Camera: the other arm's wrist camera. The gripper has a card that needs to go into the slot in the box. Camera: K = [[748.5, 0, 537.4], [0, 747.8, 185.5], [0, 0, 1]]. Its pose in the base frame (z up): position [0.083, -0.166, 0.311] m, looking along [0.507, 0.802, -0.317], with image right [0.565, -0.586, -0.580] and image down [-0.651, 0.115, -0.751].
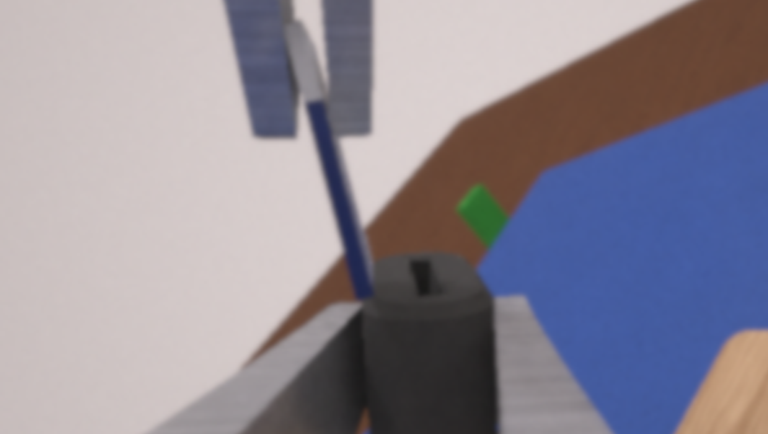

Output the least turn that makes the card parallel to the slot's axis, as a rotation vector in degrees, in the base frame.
[7, 9, -2]
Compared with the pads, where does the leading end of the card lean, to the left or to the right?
right
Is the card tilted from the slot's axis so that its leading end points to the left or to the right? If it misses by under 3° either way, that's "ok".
right
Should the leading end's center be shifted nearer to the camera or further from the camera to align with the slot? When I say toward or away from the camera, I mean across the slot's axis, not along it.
further
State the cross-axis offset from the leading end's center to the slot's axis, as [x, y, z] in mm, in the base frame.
[12.6, 10.0, -6.7]
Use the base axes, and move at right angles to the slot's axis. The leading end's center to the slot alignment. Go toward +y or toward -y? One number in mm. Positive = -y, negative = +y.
-10.0
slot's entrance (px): (425, 273)
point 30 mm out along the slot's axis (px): (417, 74)
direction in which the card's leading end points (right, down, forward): [0.22, 0.97, 0.12]
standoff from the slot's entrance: 3.3 mm
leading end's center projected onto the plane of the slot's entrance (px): (366, 304)
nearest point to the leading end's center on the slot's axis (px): (424, 252)
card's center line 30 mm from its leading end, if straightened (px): (354, 44)
